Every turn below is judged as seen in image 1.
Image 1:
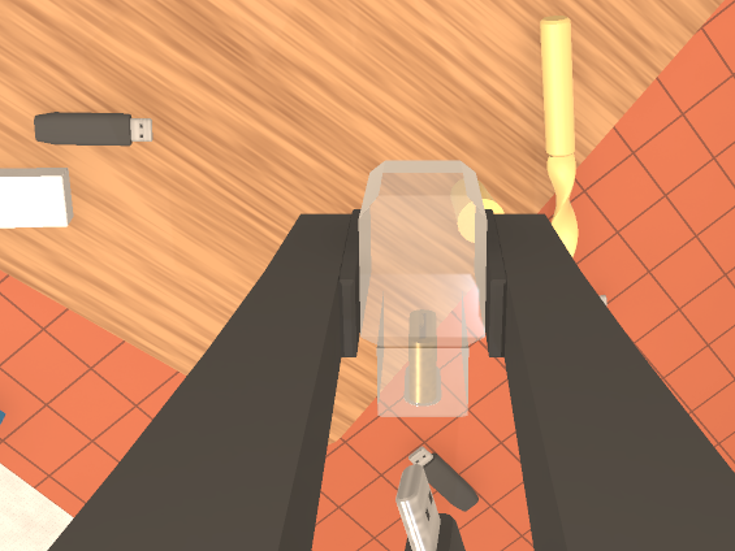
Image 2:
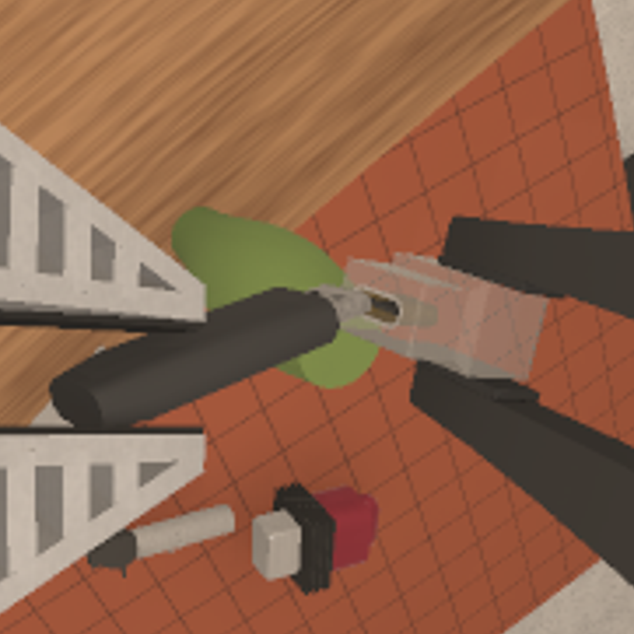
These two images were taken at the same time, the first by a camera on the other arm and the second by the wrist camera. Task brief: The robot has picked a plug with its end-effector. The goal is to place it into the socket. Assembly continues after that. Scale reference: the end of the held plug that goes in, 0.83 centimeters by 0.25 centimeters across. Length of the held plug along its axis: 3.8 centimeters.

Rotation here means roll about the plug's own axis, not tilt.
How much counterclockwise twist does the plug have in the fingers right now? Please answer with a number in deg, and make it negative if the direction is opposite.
15
